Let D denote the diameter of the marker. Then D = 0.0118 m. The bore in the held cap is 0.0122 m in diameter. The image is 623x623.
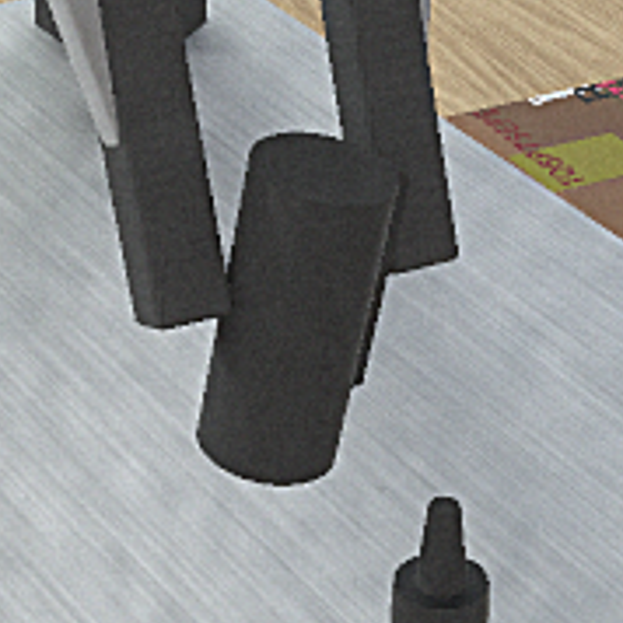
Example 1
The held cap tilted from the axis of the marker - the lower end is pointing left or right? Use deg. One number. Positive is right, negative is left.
-10.3

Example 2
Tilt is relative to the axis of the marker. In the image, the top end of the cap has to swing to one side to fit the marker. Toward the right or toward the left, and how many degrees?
Toward the left, 10.3°

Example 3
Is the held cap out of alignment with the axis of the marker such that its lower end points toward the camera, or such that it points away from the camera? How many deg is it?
toward, 0.7 deg

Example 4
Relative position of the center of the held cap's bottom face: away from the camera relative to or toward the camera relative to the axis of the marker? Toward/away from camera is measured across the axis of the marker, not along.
away
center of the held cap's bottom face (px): (265, 447)
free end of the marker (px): (444, 505)
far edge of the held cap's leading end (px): (268, 409)
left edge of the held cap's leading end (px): (196, 434)
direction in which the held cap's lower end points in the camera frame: [-0.22, 0.79, 0.57]
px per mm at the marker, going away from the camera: 5.3
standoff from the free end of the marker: 2.4 mm
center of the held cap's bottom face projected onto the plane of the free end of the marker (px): (266, 465)
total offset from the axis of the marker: 20.7 mm
